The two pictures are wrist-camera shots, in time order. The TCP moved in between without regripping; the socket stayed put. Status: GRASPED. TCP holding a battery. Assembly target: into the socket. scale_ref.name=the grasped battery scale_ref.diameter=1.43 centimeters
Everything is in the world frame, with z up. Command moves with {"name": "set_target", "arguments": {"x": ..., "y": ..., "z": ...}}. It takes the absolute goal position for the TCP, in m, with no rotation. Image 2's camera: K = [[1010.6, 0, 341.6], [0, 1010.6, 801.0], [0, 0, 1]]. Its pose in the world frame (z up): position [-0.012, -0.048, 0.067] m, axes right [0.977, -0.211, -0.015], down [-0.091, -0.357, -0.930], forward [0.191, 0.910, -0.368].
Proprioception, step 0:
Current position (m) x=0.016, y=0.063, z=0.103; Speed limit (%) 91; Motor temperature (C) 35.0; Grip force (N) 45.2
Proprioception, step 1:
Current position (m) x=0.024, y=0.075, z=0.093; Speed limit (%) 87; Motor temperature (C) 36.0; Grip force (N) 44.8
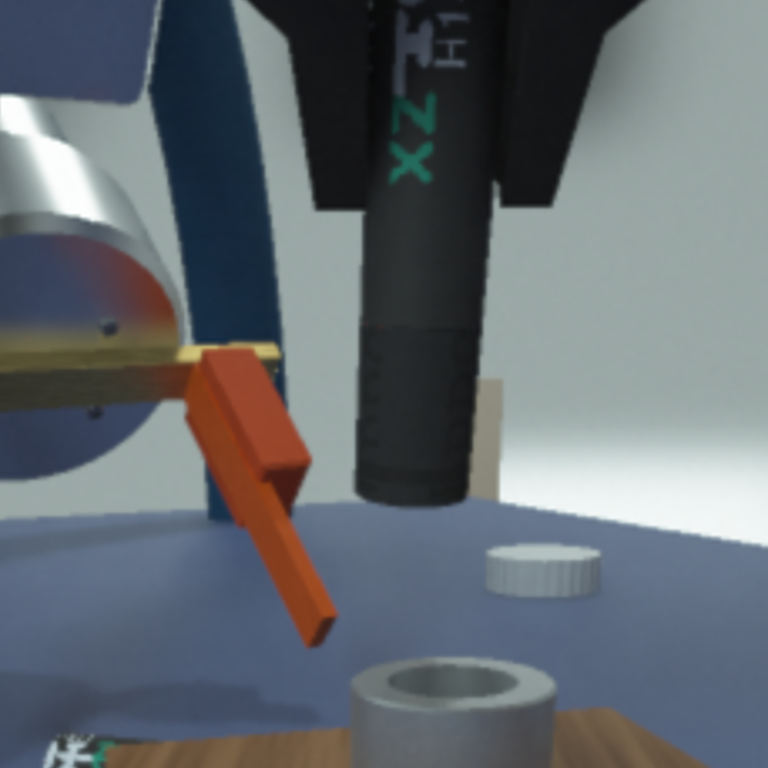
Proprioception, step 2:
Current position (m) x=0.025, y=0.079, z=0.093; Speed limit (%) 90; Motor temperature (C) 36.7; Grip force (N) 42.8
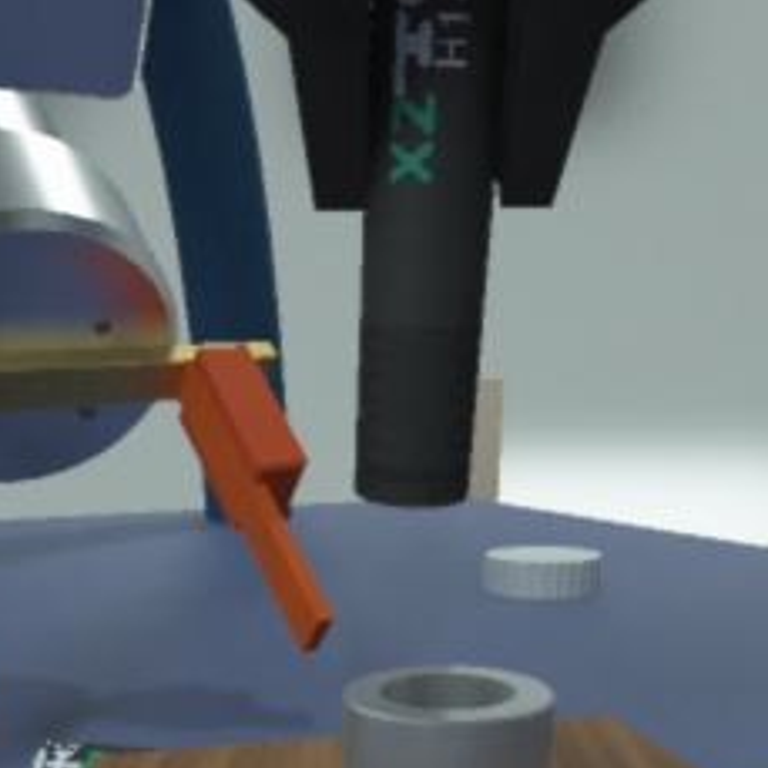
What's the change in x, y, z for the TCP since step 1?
x=0.001, y=0.004, z=0.000
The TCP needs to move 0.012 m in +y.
{"name": "set_target", "arguments": {"x": 0.025, "y": 0.091, "z": 0.093}}
